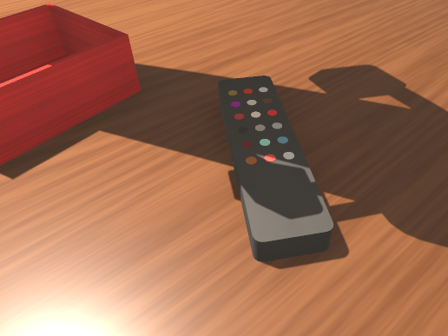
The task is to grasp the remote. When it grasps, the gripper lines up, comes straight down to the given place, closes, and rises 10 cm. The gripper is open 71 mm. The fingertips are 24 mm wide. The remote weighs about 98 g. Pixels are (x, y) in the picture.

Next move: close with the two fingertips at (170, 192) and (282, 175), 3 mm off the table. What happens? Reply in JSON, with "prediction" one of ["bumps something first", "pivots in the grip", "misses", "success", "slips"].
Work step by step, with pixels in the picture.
Way in: a finger hits the remote at (290, 145).
Answer: {"prediction": "bumps something first"}
